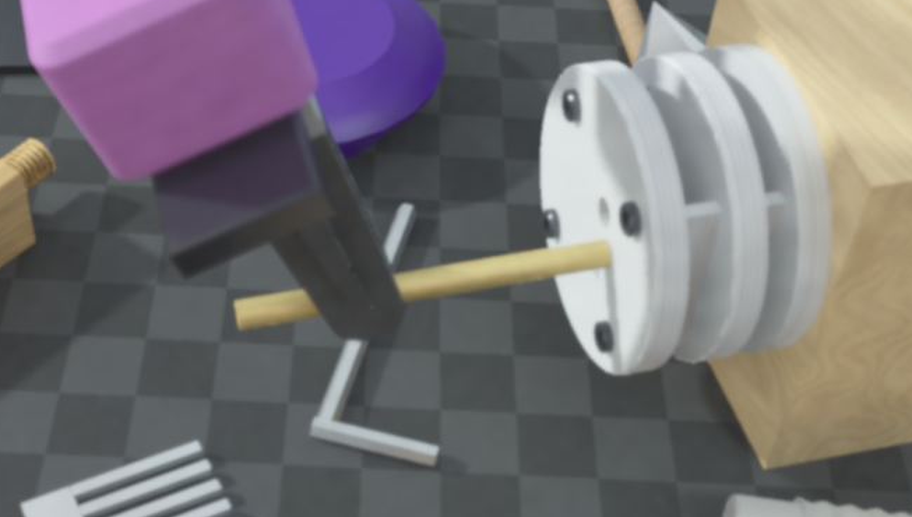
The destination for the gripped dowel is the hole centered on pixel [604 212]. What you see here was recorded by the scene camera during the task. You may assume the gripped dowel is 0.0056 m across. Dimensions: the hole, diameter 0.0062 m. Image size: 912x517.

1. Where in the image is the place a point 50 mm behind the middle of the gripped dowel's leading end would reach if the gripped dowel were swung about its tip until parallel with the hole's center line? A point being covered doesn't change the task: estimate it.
(355,292)
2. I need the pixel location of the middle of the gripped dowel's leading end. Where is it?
(606,253)
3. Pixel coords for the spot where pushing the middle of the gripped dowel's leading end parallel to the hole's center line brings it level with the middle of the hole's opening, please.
(607,253)
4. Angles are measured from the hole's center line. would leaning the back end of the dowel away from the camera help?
no
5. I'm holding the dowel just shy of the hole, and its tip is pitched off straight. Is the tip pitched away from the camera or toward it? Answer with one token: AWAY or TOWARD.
TOWARD
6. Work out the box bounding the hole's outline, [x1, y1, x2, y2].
[598, 196, 610, 228]
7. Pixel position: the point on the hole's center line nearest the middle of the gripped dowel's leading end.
(602,212)
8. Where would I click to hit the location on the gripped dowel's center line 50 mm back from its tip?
(354,295)
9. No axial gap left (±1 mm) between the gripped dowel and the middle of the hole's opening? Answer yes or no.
yes
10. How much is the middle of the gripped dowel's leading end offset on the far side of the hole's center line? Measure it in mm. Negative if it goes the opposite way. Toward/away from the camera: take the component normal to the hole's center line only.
1.3
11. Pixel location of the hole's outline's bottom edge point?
(606,228)
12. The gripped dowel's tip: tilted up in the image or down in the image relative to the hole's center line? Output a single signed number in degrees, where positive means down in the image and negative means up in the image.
-0.8
